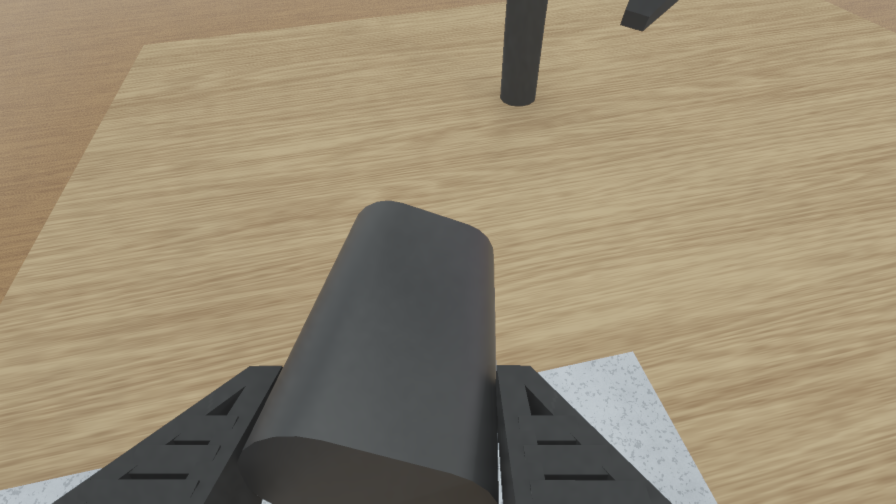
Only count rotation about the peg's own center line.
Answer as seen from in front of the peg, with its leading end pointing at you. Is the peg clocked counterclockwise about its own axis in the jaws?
Yes
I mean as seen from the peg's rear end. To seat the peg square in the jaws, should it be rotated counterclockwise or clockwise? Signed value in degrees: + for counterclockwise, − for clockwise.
19
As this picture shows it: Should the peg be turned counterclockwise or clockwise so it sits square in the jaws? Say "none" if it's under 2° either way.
Counterclockwise
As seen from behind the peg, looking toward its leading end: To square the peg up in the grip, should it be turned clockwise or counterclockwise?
Counterclockwise
